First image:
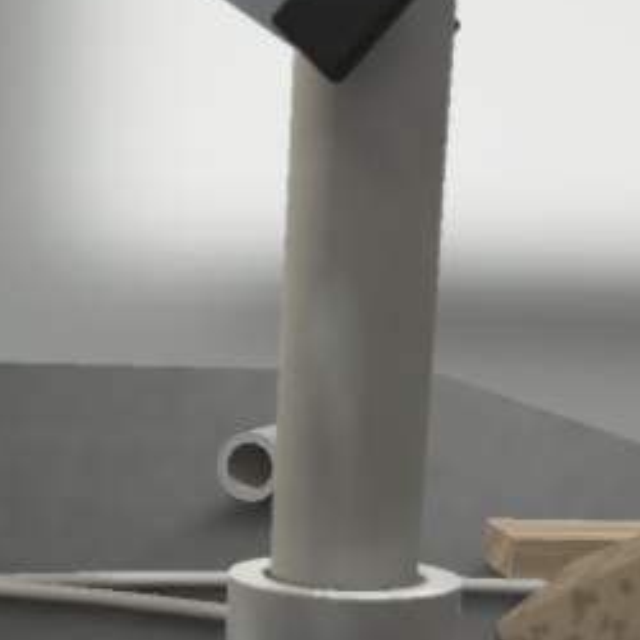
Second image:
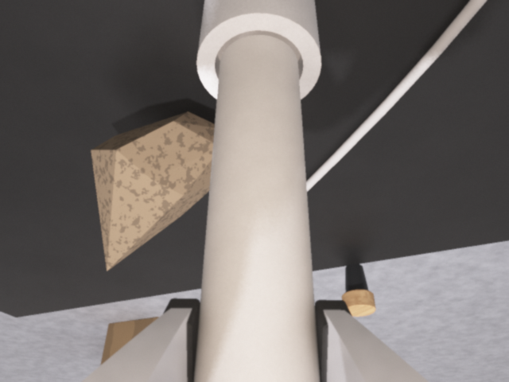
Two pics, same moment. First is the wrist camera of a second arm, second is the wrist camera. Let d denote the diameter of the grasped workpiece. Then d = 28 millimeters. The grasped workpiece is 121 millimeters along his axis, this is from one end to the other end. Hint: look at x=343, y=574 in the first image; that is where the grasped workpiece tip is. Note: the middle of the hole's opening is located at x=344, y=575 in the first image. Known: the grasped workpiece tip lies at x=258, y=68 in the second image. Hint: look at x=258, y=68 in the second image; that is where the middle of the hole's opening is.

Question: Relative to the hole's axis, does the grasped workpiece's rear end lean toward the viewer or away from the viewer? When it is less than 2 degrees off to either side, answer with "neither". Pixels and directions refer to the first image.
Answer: neither
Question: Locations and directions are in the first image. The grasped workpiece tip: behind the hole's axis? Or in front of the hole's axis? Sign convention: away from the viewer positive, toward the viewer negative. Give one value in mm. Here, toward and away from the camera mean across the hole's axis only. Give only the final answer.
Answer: 0.1
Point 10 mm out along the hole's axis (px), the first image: x=347, y=523
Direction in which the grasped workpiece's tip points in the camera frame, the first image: [-0.02, 0.97, 0.25]
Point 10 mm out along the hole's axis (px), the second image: x=258, y=87
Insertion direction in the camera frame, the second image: [0.01, -0.82, 0.57]
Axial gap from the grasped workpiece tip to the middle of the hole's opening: 0.2 mm
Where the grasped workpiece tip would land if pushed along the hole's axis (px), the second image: x=258, y=68
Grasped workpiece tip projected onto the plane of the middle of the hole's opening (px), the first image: x=343, y=575
